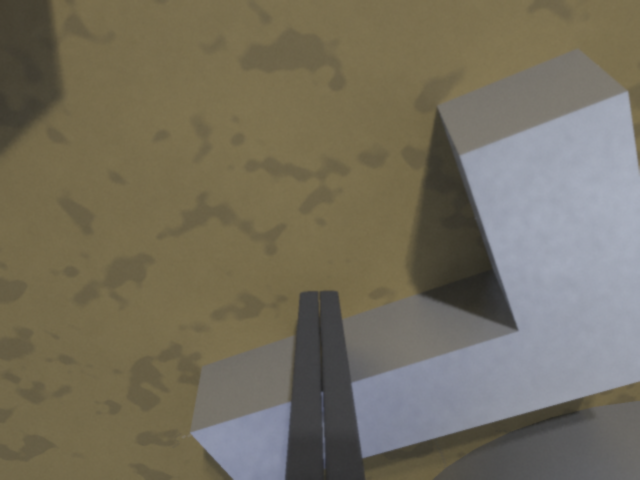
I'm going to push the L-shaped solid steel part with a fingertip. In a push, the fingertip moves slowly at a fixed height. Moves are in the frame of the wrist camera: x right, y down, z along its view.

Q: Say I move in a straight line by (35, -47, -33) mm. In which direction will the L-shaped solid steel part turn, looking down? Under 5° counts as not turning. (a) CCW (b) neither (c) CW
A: c

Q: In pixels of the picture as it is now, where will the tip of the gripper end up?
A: (570, 4)

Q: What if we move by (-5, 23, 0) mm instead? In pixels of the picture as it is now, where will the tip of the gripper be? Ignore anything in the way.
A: (293, 434)
